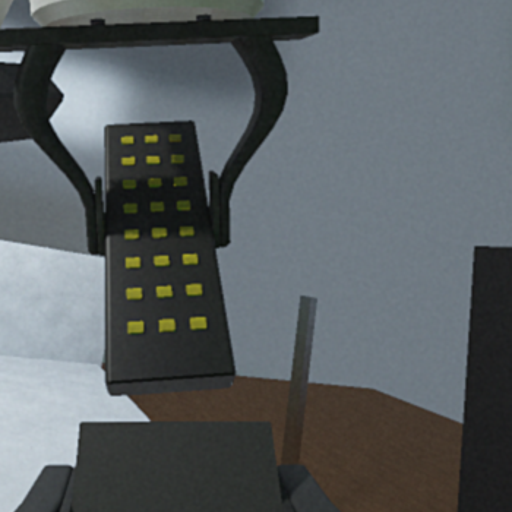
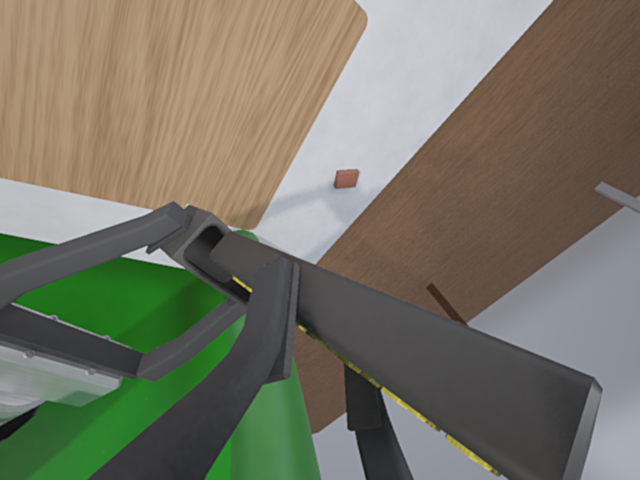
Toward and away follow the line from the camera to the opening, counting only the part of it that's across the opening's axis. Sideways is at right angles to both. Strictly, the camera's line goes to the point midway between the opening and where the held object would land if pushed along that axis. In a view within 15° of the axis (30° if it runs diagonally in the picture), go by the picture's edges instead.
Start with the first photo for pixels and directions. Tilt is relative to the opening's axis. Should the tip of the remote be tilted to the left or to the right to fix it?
The tip should be tilted to the left.

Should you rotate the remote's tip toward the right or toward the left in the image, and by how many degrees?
Toward the left, 4.0°

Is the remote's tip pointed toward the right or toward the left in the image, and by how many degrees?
Toward the right, 4.0°

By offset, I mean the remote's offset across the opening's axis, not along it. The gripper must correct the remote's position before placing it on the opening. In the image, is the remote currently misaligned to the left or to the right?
To the left

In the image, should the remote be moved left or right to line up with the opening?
Right

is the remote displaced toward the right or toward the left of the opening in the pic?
toward the left

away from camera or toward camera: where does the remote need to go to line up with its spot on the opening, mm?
toward camera, 4 mm
